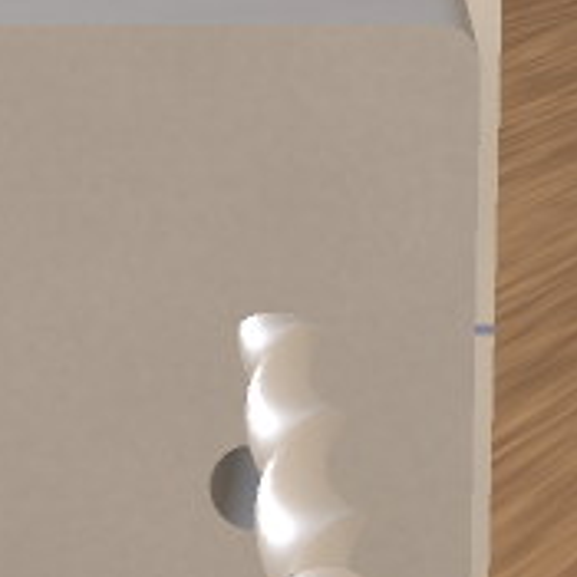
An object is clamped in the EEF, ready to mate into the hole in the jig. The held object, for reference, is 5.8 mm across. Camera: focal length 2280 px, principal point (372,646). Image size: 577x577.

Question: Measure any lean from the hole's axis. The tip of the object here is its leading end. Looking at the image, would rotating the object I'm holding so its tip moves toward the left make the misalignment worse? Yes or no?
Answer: Yes
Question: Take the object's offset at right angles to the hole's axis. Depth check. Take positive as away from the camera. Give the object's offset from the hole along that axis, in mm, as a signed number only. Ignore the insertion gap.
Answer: -13
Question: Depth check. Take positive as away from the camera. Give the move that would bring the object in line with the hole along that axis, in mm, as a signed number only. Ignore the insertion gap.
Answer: +13
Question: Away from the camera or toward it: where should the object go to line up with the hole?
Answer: Away from it
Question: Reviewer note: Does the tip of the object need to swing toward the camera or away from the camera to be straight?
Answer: The tip needs to swing 2.4° away from the camera.
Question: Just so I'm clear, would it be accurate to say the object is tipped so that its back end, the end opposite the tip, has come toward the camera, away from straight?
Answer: No
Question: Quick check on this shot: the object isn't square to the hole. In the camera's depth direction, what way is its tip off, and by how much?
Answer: Toward the camera, 2.4°
